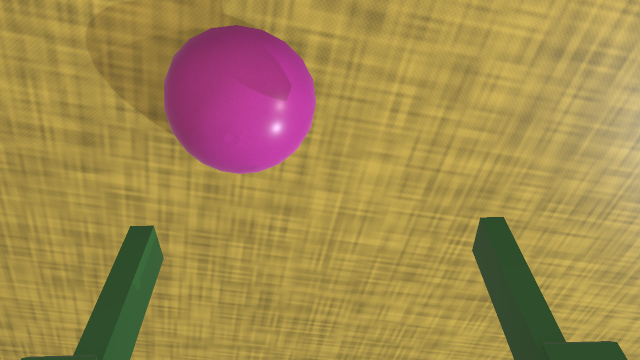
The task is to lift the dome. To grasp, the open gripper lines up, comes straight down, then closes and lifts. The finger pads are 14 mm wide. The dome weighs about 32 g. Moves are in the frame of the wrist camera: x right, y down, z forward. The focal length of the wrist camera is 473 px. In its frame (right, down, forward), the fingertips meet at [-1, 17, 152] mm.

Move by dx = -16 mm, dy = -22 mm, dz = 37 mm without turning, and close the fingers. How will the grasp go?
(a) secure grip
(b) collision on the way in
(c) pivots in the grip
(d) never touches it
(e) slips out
e

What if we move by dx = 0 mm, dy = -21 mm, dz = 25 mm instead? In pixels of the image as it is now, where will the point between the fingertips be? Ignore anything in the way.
[318, 170]

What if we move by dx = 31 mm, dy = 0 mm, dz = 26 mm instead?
[400, 226]

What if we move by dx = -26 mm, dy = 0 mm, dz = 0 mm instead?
[237, 234]

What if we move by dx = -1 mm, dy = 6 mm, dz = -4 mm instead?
[314, 256]
